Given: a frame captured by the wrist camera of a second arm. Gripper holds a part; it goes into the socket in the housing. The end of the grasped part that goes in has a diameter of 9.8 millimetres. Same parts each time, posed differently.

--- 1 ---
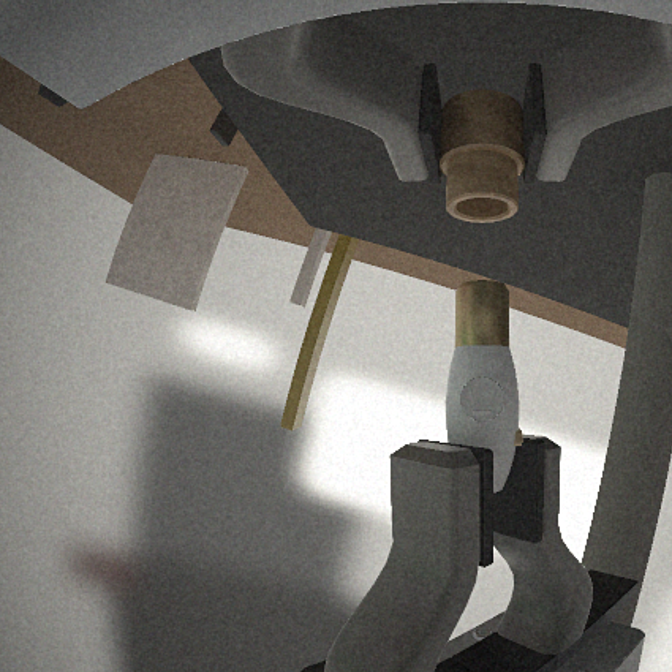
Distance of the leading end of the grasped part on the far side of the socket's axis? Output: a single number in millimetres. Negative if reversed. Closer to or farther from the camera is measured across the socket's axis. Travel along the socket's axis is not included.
0.0
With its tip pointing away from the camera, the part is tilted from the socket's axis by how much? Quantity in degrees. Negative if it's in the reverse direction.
0
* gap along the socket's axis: 15.3 mm

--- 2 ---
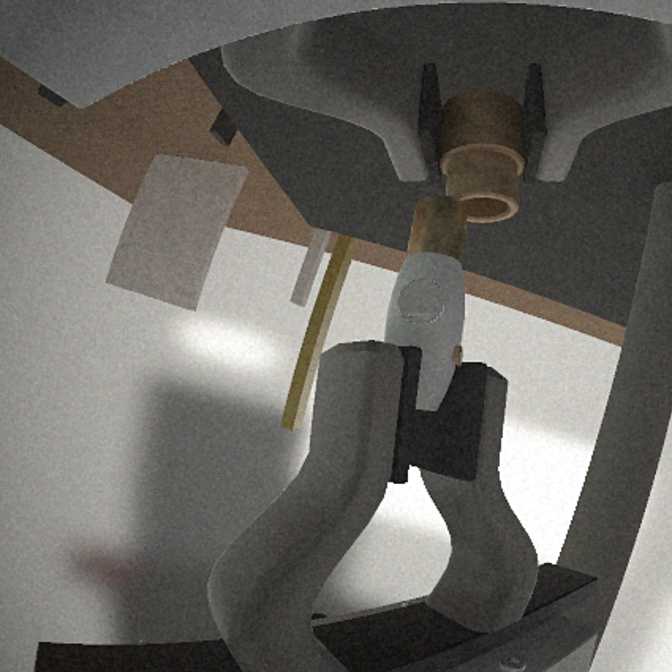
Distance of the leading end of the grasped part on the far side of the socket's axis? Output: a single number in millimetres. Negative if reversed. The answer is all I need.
-3.0
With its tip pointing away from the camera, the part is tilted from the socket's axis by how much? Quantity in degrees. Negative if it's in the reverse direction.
4
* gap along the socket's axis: 0.7 mm

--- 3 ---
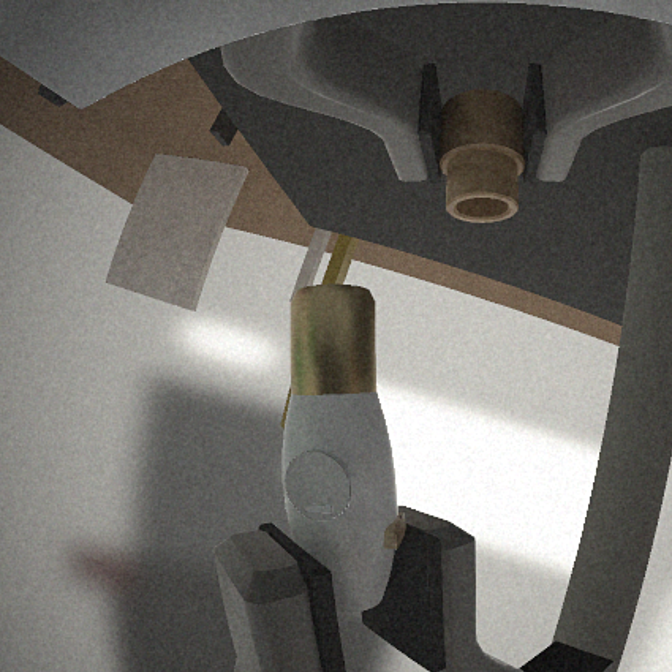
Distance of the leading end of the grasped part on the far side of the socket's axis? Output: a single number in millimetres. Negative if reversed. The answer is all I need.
-27.6
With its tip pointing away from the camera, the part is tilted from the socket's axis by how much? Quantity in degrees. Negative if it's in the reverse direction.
-2
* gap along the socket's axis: 23.0 mm

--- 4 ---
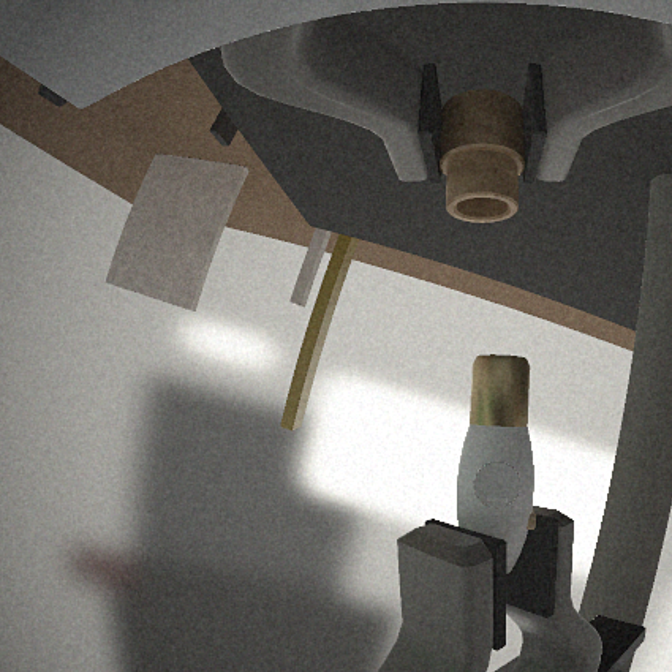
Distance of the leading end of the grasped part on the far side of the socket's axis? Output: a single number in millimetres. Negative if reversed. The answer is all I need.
-3.9
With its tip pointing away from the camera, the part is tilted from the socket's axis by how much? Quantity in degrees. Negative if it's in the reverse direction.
3
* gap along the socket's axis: 28.8 mm

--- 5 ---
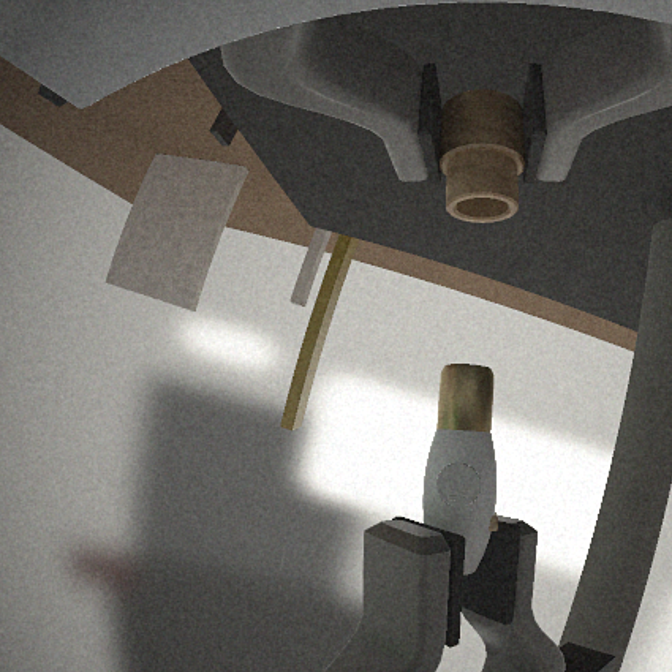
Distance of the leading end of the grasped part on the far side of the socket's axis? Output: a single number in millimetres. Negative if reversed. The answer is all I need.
1.0
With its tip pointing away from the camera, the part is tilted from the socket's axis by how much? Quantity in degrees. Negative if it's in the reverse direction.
7
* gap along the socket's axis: 30.3 mm

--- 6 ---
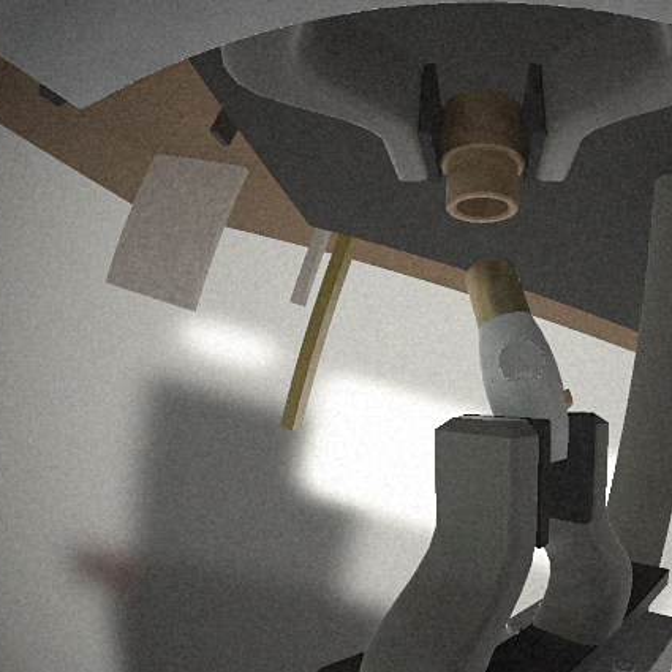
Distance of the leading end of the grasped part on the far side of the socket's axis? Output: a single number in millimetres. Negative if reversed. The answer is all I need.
1.5
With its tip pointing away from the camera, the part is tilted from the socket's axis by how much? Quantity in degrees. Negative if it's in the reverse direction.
12
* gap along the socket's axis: 11.7 mm

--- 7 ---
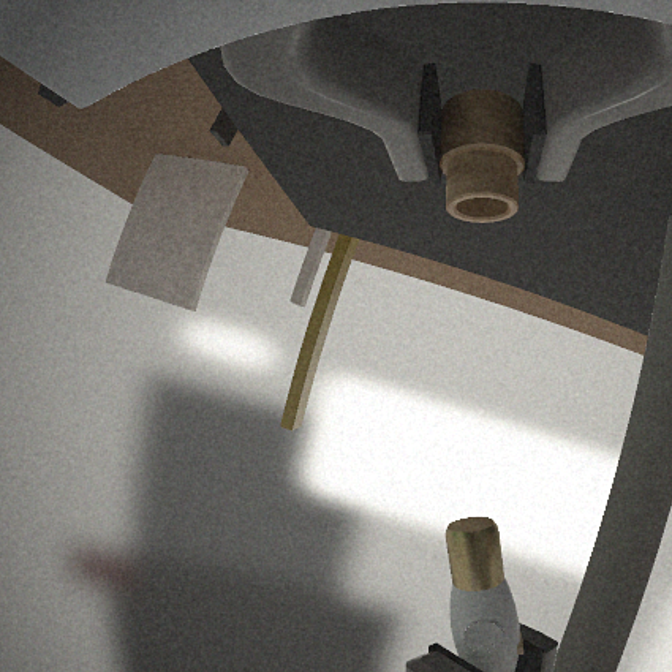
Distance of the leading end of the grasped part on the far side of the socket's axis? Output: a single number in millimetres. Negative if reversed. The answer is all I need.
-2.1
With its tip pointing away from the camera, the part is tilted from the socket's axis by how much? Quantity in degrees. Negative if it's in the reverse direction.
0
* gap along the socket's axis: 58.6 mm
